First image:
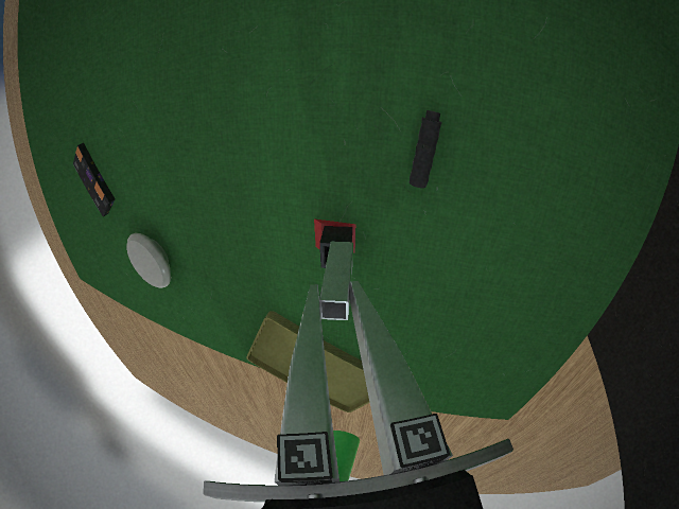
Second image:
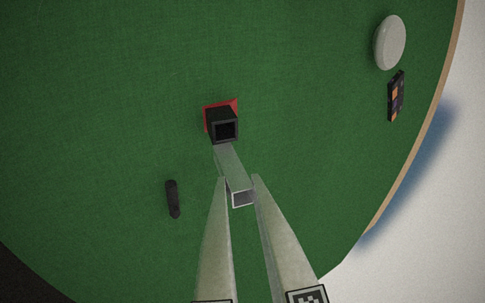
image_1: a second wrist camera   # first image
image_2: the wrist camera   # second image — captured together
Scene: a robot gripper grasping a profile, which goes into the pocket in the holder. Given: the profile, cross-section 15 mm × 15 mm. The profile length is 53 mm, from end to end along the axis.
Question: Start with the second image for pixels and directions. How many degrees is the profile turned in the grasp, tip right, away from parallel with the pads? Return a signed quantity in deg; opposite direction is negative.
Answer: -12
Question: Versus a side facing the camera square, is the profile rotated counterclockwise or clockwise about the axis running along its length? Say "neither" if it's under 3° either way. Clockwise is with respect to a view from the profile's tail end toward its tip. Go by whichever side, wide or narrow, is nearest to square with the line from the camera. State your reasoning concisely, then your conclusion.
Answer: Across its tip, its midline runs from (213, 153) to (231, 149)
Square to the camera, that would run from (213, 155) to (230, 147)
So it's rolled about 15° clockwise
Answer: clockwise
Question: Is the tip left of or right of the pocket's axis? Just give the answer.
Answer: left
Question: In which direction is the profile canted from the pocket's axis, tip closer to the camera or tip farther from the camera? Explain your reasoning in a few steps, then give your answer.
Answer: Tip at (222, 151)
50 mm back along its center line: (241, 194)
If it were straight, that would be at (241, 197)
The difference has a component of 1.9 px closer to the camera
At about 0.97 px/mm, that's 1.9 / 0.97 = 2.0 mm
Its tail end leans asin(2.0 / 50) = 2° that way, so its tip points farther from the camera
Answer: farther
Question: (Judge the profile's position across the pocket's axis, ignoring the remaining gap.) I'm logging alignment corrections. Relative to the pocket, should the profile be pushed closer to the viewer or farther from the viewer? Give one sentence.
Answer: It should be pushed closer to the viewer.
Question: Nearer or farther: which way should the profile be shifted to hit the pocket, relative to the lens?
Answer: Nearer
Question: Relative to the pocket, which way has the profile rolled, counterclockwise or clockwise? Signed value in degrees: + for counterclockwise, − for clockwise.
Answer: 0
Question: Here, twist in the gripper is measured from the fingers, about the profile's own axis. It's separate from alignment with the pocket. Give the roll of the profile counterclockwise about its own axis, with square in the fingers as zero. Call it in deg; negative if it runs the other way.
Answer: 0
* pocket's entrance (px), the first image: (335, 256)
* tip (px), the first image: (342, 251)
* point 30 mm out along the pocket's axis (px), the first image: (330, 283)
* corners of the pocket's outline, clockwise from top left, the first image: (324, 247), (346, 248), (346, 265), (325, 264)
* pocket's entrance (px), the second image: (225, 132)
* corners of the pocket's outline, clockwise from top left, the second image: (215, 125), (234, 122), (234, 138), (216, 141)
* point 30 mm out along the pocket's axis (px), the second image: (236, 154)
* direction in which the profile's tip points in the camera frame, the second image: [-0.32, -0.55, 0.77]
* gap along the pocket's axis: 9.5 mm
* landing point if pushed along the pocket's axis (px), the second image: (219, 144)
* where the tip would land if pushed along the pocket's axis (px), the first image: (343, 243)
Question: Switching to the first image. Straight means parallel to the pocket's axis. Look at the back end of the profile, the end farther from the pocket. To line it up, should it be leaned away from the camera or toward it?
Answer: Toward it
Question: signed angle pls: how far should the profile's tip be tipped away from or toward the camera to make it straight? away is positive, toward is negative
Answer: +2°
